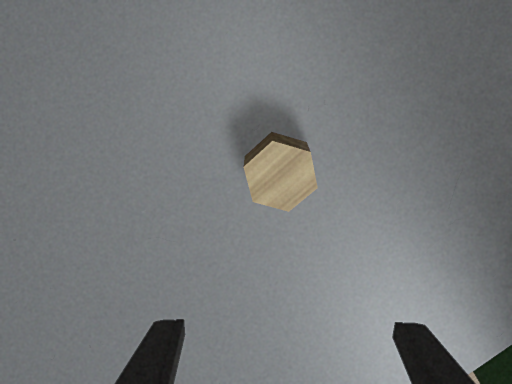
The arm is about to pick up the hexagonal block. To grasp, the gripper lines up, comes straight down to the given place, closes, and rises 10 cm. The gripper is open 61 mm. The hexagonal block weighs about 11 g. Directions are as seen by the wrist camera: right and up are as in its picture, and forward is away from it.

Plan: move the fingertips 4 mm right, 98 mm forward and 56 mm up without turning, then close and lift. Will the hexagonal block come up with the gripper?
Yes

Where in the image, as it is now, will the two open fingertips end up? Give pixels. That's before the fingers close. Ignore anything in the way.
(224, 160) and (339, 161)

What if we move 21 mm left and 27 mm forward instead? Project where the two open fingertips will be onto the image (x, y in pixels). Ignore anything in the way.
(140, 301) and (310, 303)

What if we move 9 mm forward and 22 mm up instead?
(190, 245) and (383, 247)

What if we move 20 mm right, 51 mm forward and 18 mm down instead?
(253, 328) and (399, 330)

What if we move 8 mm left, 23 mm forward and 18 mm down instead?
(172, 355) and (346, 357)
